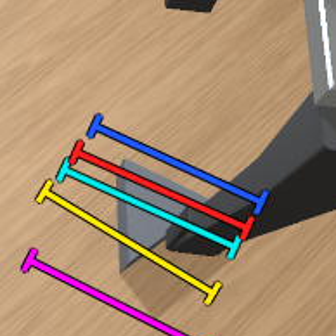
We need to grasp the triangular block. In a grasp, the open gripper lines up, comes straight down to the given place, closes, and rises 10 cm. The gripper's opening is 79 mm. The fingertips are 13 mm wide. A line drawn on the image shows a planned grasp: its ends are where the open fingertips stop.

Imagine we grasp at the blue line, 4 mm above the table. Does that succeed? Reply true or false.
false
